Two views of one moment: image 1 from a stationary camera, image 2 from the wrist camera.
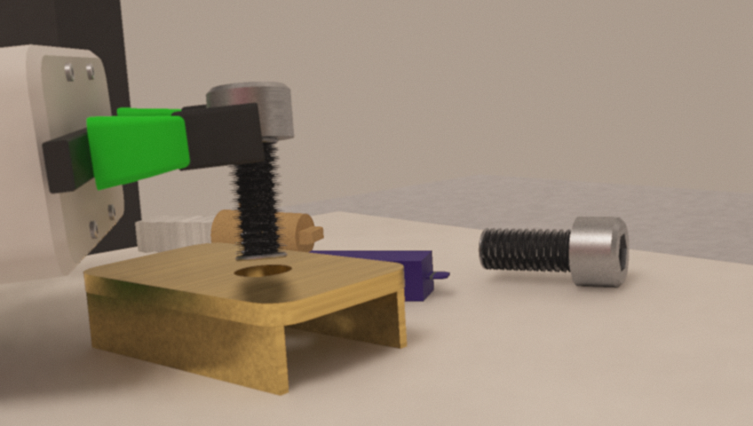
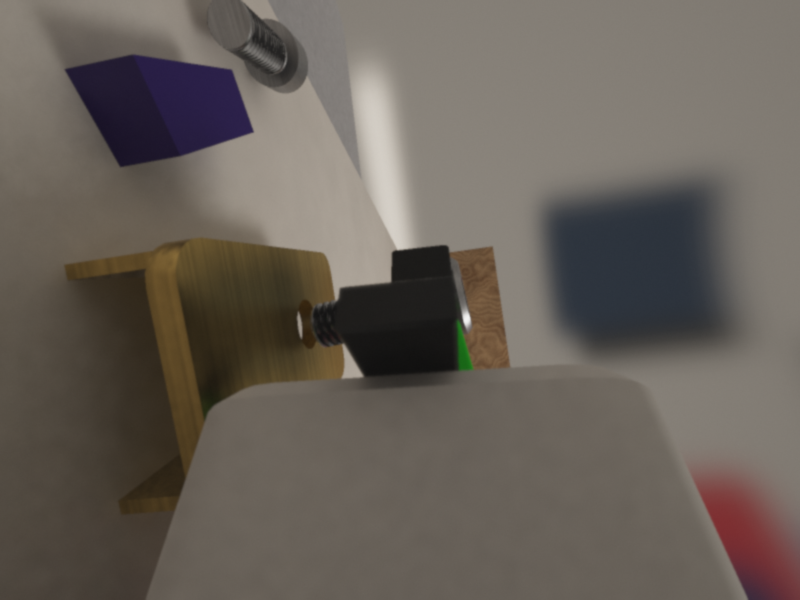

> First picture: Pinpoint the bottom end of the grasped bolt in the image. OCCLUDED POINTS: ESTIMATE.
[261, 258]
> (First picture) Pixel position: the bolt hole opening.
[263, 270]
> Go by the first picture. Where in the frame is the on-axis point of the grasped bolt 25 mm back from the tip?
[254, 173]
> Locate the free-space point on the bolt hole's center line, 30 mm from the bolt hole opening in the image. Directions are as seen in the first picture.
[254, 169]
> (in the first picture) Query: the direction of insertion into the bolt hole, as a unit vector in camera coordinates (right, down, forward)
[0.06, 0.99, 0.15]
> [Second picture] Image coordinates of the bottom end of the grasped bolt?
[320, 325]
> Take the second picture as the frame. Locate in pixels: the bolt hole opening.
[308, 324]
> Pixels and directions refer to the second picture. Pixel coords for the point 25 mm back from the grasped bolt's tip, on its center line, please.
[388, 311]
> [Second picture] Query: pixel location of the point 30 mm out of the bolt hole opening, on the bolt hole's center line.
[393, 313]
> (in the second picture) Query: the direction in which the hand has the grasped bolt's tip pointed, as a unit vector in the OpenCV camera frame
[-0.95, 0.21, 0.21]
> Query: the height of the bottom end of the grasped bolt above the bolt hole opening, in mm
3.9
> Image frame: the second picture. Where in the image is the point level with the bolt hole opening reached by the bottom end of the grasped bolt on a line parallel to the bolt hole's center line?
[310, 327]
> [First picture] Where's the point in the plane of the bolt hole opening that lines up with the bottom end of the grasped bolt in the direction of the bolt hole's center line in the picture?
[262, 271]
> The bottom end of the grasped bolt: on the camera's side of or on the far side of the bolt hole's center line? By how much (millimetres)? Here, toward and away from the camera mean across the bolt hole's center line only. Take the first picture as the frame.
1.8 mm to the camera's side
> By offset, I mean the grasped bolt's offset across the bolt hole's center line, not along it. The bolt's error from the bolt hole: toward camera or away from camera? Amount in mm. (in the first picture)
Toward camera, 1.8 mm.
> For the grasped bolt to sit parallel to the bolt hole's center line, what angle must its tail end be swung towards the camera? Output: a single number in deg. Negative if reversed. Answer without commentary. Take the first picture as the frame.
9
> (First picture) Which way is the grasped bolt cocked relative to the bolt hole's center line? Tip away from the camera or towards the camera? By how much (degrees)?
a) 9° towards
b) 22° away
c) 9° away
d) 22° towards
a
